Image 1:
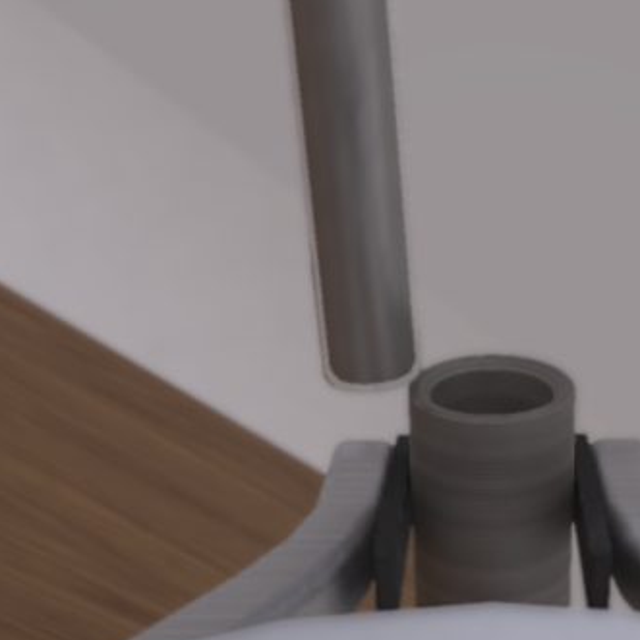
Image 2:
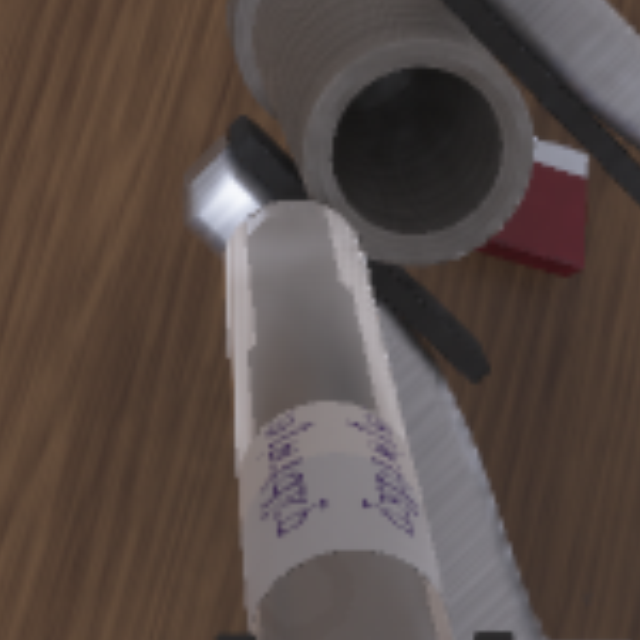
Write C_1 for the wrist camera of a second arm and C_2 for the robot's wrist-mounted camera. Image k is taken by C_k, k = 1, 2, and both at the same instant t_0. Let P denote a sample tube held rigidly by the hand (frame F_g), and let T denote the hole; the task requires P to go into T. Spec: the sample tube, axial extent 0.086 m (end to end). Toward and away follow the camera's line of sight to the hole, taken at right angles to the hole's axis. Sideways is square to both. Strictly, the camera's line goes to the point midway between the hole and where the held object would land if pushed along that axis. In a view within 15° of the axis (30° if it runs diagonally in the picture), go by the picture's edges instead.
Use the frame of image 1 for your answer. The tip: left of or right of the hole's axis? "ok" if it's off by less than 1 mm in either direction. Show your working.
Tip at x=374, y=377, hole at x=491, y=384
Gap along the axis ≈ 0.5 mm
Pushed straight in, it lands at x=374, y=381
Its miss has a component of 117.4 px left
Scale that way ≈ 9.21 px/mm
Offset = 117.4 / 9.21 = 12.7 mm
Answer: left
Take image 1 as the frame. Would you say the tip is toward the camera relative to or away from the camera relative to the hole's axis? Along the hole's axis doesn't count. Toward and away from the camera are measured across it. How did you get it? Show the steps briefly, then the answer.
Image 1: tip at x=374, y=377, hole at x=491, y=384
Image 2: tip at x=293, y=263, hole at x=419, y=156
Let g be the gap along the axis, d the offset away from image 1's camera, and s the offset to the right in image 1
s ≈ -12.7 mm
In image 1 it looks 0.9 mm out along the axis: 0.92 g + 0.4 d + 0.02 s = 0.9
In image 2 it looks 2.3 mm out along the axis: 0.32 g - 0.9 d - 0.29 s = 2.3
Solving: g = 0.5 mm, d = 1.7 mm
Answer: away
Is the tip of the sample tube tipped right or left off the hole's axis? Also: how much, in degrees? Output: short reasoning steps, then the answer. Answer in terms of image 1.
Tip at x=374, y=377
30 mm back along its center line: x=347, y=98
If it were straight, that would be at x=361, y=99
The difference has a component of 14.3 px left
At about 10.07 px/mm, that's 14.3 / 10.07 = 1.4 mm
Its back end leans asin(1.4 / 30) = 3° that way, so its tip points right
Answer: 3° right
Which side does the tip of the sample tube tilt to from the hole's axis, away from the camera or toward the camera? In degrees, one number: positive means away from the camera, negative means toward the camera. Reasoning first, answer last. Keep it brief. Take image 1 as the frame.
If it were straight, the sample tube would be seen about 67° from end-on
It's seen about 70° from end-on
Its back end leans 70 - 67 = 3° away from the camera, so its tip points toward the camera
Answer: -3
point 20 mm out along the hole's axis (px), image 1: x=490, y=204
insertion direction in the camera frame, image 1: [0.00, 0.93, 0.37]
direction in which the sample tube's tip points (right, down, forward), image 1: [0.05, 0.94, 0.33]
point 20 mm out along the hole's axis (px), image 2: x=464, y=234
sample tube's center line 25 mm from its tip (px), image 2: x=311, y=380
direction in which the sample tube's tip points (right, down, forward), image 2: [-0.09, -0.40, 0.91]
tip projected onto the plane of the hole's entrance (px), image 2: x=293, y=261
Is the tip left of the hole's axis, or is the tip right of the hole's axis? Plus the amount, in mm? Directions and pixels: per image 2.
12.4 mm left
